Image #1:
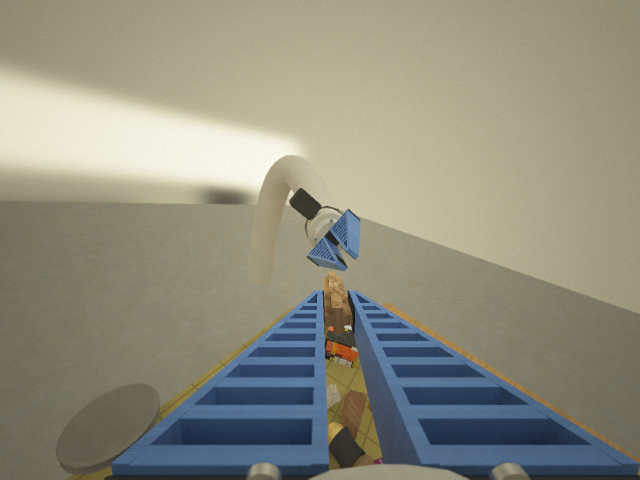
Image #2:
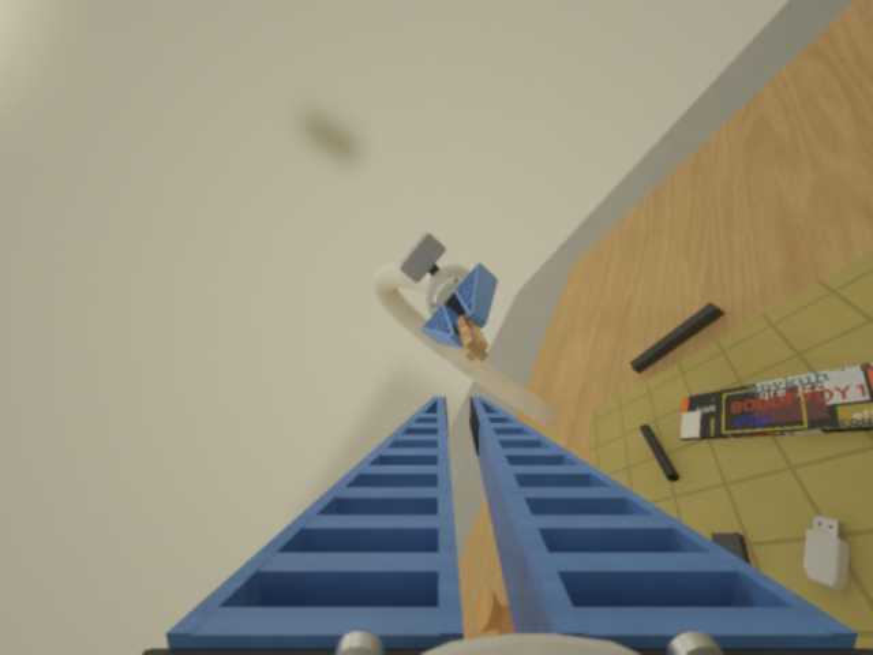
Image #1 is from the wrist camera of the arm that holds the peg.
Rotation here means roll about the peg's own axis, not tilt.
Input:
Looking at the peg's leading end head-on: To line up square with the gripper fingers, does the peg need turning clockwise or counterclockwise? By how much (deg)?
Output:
4° counterclockwise
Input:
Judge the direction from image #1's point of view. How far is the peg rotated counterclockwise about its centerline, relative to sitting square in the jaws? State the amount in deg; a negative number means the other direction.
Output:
4
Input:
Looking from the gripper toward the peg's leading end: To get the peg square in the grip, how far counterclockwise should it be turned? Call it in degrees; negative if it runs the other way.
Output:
-4
